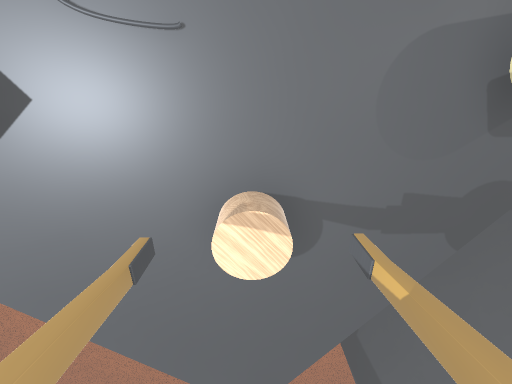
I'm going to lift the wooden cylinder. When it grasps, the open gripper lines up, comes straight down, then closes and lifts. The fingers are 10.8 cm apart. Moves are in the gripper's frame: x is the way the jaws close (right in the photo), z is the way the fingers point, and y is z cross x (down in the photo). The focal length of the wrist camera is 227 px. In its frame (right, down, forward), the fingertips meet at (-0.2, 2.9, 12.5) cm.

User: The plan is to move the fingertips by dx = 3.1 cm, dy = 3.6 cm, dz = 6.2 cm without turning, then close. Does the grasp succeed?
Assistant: No

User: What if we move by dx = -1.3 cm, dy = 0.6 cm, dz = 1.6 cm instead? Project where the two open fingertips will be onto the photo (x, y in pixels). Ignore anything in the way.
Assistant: (145, 239) and (318, 236)

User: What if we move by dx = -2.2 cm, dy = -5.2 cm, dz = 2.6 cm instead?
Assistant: (118, 143) and (307, 141)
